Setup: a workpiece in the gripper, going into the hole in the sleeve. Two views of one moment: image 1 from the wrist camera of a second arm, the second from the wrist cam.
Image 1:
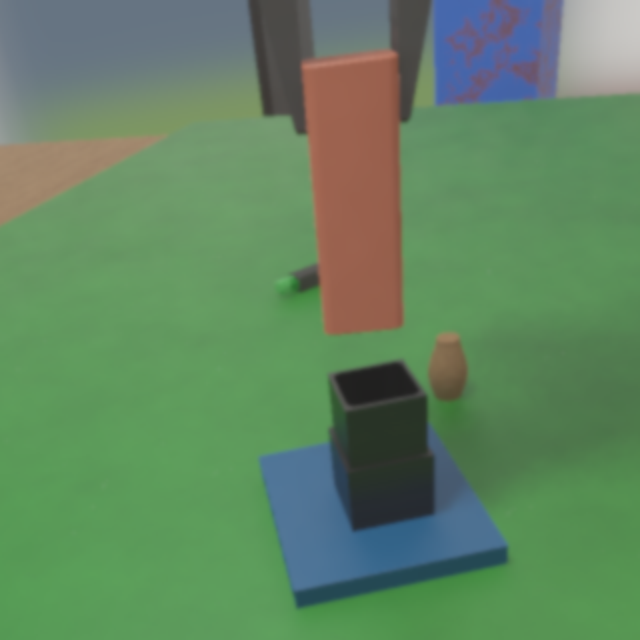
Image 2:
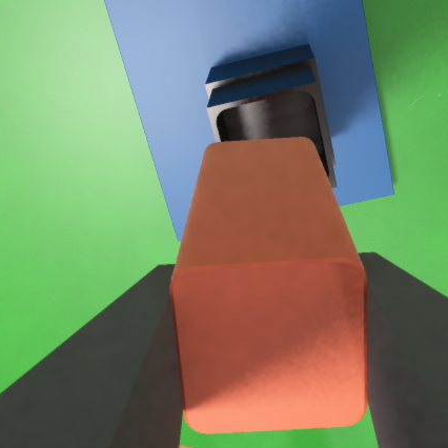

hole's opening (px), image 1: x=375, y=383
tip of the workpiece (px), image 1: x=361, y=318
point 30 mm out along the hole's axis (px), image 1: x=371, y=315
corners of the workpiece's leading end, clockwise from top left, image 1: x=323, y=309, x=394, y=302, x=403, y=328, x=326, y=336
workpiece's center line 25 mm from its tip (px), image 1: x=358, y=252
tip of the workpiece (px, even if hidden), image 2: x=261, y=193
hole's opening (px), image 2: x=273, y=148
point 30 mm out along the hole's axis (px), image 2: x=275, y=179
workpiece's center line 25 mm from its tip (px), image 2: x=263, y=223
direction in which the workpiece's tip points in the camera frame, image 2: [0.00, -0.36, 0.93]
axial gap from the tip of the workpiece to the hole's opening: 31 mm
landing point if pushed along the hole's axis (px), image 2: x=261, y=159
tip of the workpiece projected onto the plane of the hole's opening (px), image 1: x=366, y=388

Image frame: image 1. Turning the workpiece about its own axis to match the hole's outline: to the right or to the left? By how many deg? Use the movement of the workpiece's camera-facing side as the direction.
right, 10°

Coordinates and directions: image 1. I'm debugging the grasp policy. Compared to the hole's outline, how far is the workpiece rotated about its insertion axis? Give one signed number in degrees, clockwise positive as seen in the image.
10°

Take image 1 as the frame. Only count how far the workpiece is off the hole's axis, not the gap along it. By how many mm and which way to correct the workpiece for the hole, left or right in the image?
4 mm right

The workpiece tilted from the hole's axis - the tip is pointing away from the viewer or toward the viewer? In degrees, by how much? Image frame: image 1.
toward, 3°

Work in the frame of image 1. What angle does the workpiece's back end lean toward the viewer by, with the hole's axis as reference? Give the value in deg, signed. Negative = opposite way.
-3

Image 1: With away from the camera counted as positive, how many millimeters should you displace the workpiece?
4 mm

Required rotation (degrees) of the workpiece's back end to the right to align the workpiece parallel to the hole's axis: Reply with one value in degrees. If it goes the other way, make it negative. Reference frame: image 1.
-1

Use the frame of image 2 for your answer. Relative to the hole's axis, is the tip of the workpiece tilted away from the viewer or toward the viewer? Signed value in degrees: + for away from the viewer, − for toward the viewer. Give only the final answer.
+3

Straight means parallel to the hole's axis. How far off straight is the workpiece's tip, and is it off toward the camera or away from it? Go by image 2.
3°, away from the camera
